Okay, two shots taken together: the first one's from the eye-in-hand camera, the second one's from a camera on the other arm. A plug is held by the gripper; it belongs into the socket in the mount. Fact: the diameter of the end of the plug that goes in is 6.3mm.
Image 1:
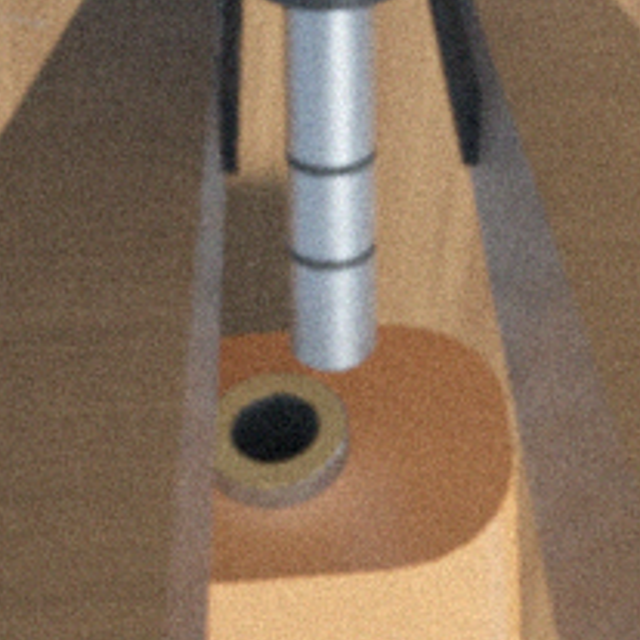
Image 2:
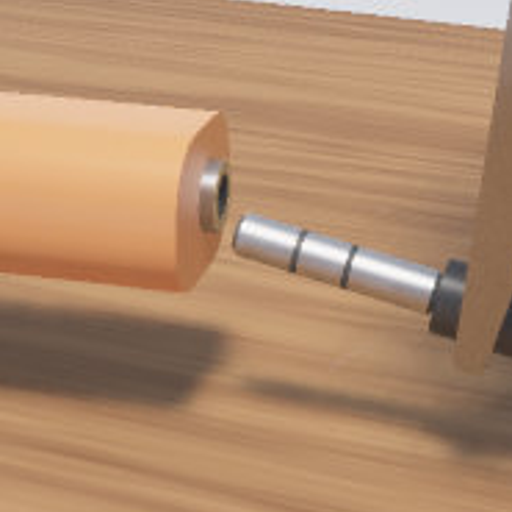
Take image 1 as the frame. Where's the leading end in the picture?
(332, 352)
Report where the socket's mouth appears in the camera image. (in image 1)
(275, 428)
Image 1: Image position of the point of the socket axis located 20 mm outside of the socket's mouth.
(247, 219)
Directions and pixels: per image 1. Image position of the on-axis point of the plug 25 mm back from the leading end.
(329, 45)
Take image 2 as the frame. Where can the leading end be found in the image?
(237, 232)
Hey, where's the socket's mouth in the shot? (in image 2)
(222, 196)
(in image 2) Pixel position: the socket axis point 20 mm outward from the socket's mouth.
(359, 210)
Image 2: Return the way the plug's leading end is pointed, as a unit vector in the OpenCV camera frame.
[-0.94, -0.28, 0.18]
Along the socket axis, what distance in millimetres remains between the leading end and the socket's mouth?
3.4 mm
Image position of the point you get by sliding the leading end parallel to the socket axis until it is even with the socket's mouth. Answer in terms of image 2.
(214, 230)
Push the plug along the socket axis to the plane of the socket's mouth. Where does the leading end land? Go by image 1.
(336, 385)
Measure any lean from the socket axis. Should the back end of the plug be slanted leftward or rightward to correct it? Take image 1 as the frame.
It should be slanted leftward.
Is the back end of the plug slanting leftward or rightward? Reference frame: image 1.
It slants rightward.
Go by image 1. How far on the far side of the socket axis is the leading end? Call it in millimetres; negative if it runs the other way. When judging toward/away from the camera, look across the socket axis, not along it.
3.2
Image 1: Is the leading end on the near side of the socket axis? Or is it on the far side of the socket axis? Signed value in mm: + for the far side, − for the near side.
3.2
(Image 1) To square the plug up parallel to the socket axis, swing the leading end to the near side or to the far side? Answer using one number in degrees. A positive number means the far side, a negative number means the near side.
10
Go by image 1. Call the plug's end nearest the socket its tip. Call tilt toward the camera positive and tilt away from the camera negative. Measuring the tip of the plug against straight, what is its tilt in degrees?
+10°
